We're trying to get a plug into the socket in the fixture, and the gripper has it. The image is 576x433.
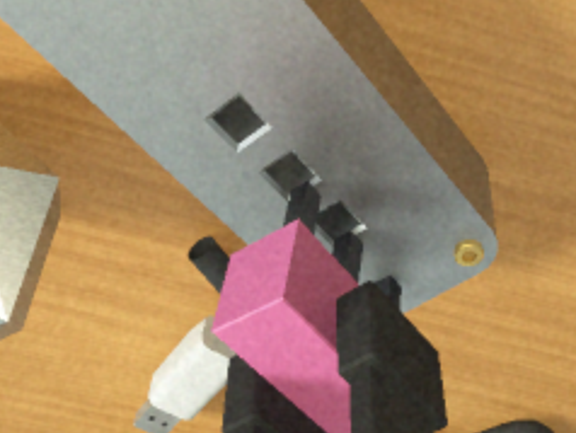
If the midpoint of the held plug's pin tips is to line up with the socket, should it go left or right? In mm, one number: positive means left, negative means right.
+11

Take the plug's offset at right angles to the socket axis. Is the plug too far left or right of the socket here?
right

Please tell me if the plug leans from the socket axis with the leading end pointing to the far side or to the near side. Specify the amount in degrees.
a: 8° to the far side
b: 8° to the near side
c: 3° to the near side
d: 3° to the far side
c

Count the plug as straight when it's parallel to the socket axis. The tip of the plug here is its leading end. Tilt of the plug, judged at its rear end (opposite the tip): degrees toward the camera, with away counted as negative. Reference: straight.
-3°

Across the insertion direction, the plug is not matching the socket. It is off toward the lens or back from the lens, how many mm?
Back from the lens, 12 mm.

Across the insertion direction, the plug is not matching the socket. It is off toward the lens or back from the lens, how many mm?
Back from the lens, 12 mm.

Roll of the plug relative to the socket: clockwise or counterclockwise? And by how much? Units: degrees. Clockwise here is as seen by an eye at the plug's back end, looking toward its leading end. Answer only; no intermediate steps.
Clockwise, 3°

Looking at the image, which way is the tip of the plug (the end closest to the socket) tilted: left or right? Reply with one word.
right

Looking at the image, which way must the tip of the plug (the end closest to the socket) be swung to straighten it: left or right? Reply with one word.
left

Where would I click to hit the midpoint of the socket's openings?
(289, 176)

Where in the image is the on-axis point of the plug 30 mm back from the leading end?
(330, 373)

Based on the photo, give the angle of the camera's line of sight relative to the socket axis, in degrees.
35°

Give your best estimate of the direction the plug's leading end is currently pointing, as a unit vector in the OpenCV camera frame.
[0.09, -0.77, 0.63]

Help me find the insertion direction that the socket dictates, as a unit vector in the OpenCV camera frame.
[0.03, -0.75, 0.66]

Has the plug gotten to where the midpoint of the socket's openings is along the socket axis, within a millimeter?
Yes

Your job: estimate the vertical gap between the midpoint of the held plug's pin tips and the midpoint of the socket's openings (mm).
0 mm

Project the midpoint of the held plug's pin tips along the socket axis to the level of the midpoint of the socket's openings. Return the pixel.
(349, 239)

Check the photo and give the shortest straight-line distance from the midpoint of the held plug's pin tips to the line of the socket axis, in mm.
16 mm
